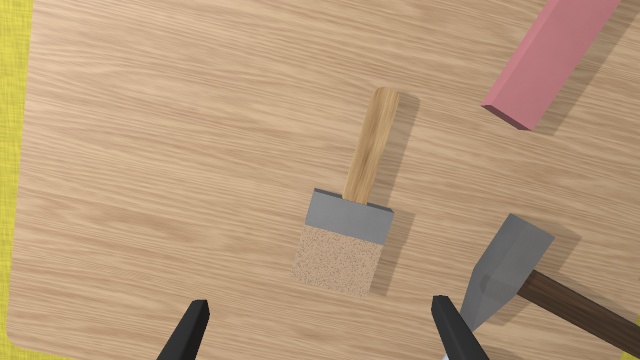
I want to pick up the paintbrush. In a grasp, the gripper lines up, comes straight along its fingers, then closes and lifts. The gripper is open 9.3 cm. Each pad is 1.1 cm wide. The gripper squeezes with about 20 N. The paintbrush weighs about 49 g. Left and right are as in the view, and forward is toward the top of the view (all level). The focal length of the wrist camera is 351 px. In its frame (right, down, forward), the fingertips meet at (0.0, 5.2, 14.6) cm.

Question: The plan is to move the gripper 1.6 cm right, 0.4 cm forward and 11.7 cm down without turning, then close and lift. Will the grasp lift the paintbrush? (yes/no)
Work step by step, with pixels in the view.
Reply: Open fingertips: (277, 217) and (402, 215)
Their height above the table: 0.9 cm
Way in: clear.
The fingers overlap it by 0.5 cm from their tips.
Width at the pads: 6.5 cm
Once gripped, the pads press on it head-on.
Weight: about 49 g
Center of mass: (349, 213)
The pads can hold that.
Answer: yes
